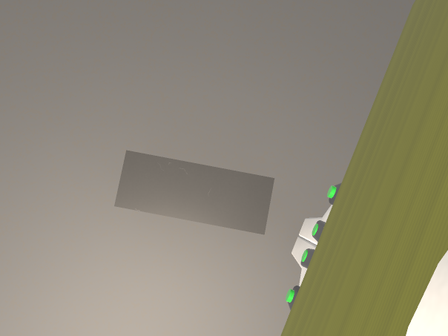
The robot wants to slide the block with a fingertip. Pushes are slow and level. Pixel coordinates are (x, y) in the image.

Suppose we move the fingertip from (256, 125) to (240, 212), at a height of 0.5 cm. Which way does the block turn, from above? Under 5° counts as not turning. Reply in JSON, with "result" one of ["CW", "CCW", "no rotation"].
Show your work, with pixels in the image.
In the image, it goes mostly down.
The center of mass is at (197, 192).
The push's line passes right of the center of mass.
Pushing down, right of the center of mass, turns it clockwise.
Answer: {"result": "CW"}
